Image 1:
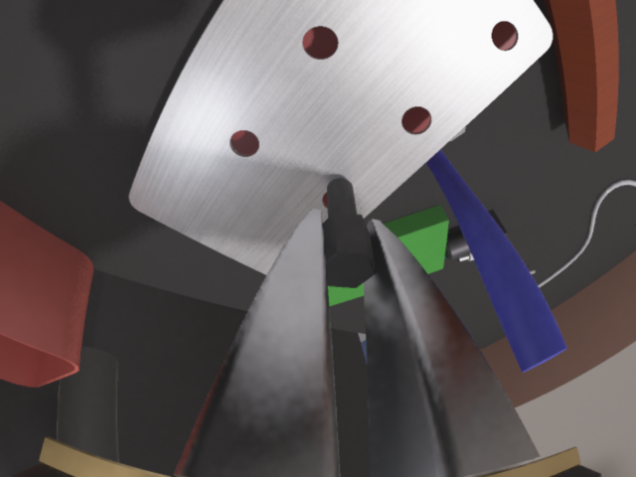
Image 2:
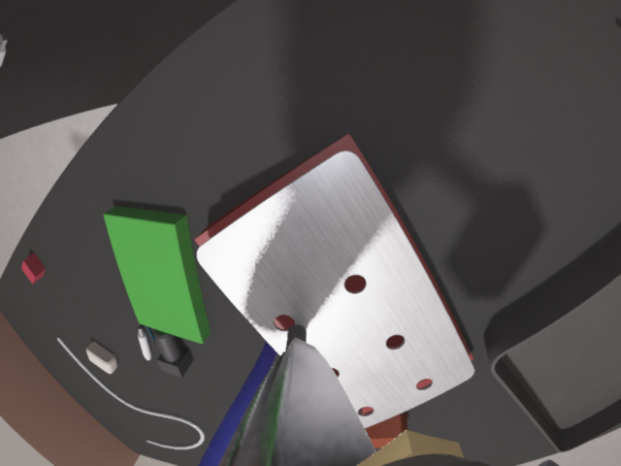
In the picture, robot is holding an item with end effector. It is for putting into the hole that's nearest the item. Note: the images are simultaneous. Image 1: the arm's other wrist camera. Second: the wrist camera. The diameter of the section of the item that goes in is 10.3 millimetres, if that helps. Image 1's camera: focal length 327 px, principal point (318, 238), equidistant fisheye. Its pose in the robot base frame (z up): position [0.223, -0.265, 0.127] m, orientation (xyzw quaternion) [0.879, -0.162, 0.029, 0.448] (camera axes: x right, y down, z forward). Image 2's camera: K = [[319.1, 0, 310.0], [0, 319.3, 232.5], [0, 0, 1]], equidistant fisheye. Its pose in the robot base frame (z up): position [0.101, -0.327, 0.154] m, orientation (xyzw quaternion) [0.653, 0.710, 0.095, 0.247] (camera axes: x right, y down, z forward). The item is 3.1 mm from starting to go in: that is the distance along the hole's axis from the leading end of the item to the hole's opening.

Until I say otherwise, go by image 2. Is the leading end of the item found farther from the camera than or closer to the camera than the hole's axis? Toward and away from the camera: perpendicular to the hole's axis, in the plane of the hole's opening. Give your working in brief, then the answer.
Image 2: leading end at (297, 332), hole at (284, 323)
Image 1: leading end at (339, 189), hole at (336, 200)
Let g be the gap along the axis, d the offset away from image 2's camera, and s the offset to the right in image 2
s ≈ 7.4 mm
In image 2 it looks 3.8 mm out along the axis: 0.59 g + 0.8 d - 0.03 s = 3.8
In image 1 it looks 1.8 mm across the axis (right is positive): 0.99 d - 0.11 s = 1.8
Solving: g = 3.2 mm, d = 2.6 mm
Final answer: farther
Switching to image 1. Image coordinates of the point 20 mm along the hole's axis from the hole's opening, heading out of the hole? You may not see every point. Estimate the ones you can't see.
(338, 232)
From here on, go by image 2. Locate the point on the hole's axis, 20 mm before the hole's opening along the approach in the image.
(280, 347)
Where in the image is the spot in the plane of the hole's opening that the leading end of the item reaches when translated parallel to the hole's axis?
(297, 328)
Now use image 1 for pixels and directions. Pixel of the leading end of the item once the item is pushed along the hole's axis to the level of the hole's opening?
(339, 184)
